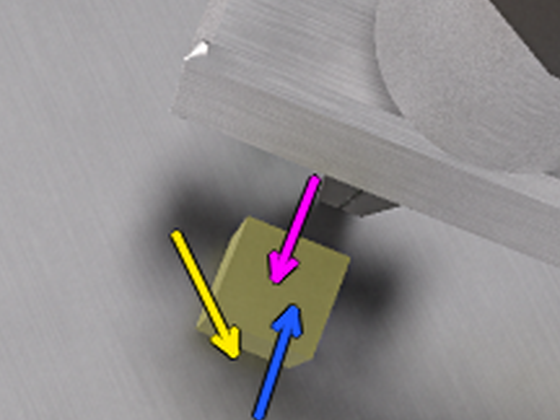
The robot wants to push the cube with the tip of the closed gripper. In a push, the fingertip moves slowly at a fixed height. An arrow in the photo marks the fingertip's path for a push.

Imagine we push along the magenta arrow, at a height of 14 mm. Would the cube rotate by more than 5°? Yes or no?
No
